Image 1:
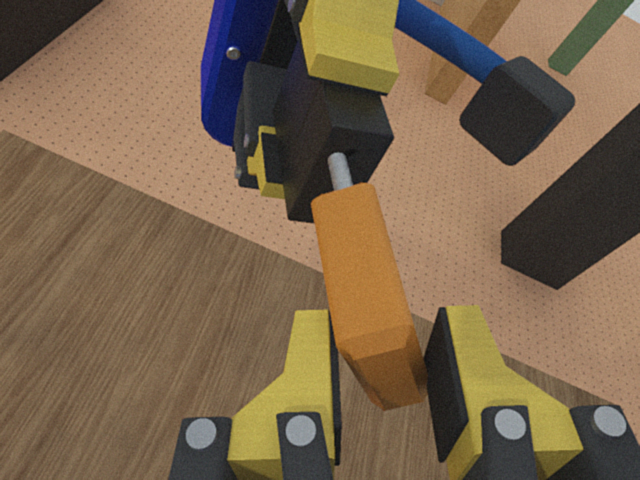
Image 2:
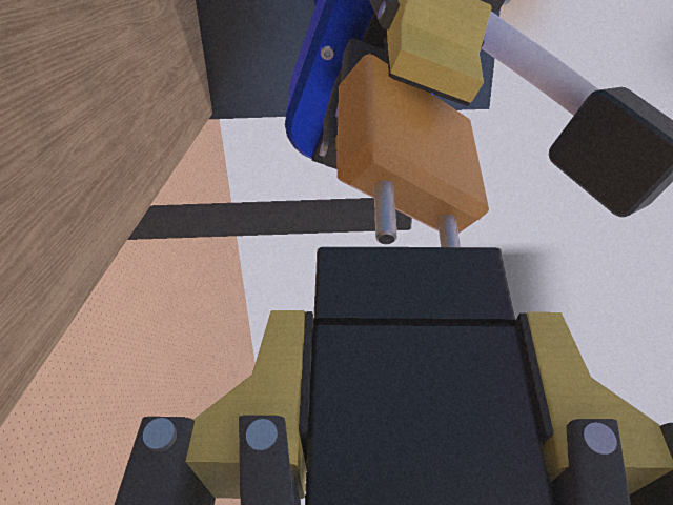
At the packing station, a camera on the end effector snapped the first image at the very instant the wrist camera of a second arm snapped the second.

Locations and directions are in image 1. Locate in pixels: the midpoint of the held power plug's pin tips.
[345, 183]
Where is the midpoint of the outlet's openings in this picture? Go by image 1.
[337, 182]
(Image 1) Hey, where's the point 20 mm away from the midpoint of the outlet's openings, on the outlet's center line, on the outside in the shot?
[351, 243]
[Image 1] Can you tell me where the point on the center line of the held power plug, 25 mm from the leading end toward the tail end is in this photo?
[364, 265]
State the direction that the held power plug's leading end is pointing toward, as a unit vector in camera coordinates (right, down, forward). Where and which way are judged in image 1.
[-0.14, -0.80, 0.59]
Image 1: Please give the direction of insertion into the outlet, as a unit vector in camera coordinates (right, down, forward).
[-0.14, -0.80, 0.59]
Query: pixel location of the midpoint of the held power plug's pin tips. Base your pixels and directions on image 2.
[421, 256]
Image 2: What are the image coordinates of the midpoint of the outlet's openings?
[405, 270]
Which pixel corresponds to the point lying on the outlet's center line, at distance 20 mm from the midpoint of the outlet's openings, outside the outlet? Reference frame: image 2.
[399, 199]
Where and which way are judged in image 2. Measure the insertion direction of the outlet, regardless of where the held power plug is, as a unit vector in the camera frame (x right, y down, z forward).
[-0.02, 0.80, -0.60]
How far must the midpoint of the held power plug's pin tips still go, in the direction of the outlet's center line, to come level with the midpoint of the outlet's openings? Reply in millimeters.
3.8 mm
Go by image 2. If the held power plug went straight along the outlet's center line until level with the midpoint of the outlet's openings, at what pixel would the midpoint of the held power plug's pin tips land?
[423, 270]
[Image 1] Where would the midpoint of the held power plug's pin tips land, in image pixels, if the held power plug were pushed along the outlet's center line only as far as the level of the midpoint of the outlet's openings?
[342, 172]
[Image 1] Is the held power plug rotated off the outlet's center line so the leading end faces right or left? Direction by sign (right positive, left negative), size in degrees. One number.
0
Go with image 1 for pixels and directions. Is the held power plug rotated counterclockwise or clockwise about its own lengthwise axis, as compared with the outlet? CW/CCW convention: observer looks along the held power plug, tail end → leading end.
Counterclockwise
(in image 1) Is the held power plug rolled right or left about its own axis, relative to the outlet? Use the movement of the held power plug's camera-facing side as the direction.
Left
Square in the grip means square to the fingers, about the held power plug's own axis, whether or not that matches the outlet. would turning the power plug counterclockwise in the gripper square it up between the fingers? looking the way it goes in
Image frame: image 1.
no
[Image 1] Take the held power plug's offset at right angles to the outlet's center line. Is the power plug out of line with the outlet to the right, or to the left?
right
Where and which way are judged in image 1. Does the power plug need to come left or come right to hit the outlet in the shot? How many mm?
Left, 1.9 mm
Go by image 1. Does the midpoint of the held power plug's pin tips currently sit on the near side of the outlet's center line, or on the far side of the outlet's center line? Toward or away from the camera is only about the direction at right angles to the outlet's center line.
Near side
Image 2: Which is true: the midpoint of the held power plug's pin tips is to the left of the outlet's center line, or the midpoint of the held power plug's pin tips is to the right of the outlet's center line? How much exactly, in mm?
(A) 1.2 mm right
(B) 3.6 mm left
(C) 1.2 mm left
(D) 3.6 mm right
D
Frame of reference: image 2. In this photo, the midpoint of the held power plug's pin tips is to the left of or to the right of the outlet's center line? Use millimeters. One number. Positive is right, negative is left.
+3.6
